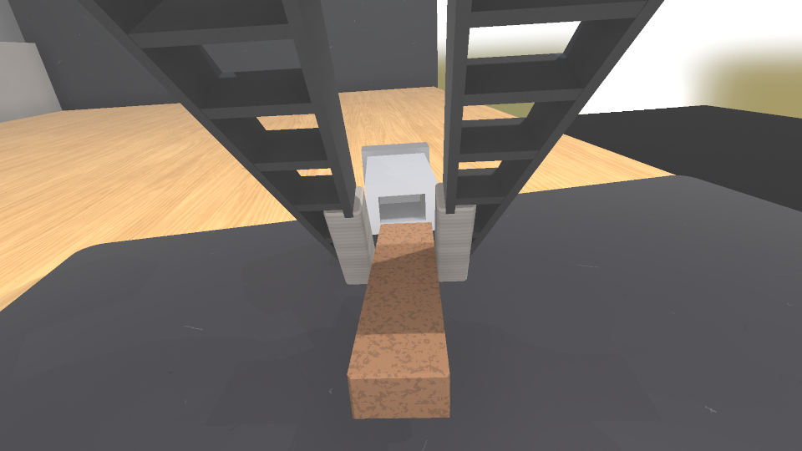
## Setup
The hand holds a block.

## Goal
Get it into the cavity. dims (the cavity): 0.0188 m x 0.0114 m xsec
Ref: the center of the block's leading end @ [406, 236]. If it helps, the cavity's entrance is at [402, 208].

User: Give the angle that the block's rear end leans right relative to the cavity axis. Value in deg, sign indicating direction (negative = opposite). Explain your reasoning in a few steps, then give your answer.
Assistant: Tip at [406, 236]
50 mm back along its center line: [402, 322]
If it were straight, that would be at [422, 331]
The difference has a component of 17.9 px left
At about 4.42 px/mm, that's 17.9 / 4.42 = 4.0 mm
Its rear end leans asin(4.0 / 50) = 5° that way, so its tip points right
Answer: -5
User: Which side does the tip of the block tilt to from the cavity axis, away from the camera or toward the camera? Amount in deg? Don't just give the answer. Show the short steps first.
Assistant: Tip at [406, 236]
50 mm back along its center line: [402, 322]
If it were straight, that would be at [422, 331]
The difference has a component of 10.9 px toward the camera
At about 3.54 px/mm, that's 10.9 / 3.54 = 3.1 mm
Its rear end leans asin(3.1 / 50) = 4° that way, so its tip points away from the camera
Answer: 4° away
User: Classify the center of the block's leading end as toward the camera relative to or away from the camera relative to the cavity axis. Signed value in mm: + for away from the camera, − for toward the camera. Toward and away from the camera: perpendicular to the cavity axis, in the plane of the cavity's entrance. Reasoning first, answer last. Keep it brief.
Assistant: Tip at [406, 236], cavity at [402, 208]
Gap along the axis ≈ 24.1 mm
Pushed straight in, it lands at [402, 210]
Its miss has a component of 1.5 px away from the camera
Scale that way ≈ 2.29 px/mm
Offset = 1.5 / 2.29 = 0.7 mm
Answer: +0.7
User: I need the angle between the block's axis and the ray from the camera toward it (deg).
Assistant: 23
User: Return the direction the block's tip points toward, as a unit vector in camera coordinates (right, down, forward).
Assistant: [0.03, -0.36, 0.93]
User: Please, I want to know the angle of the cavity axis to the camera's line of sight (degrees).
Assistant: 22
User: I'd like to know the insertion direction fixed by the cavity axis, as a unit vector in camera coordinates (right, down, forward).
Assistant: [-0.06, -0.41, 0.91]
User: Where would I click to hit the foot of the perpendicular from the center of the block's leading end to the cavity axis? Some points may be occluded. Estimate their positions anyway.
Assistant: [406, 234]
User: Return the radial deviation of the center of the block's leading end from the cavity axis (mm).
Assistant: 0.6
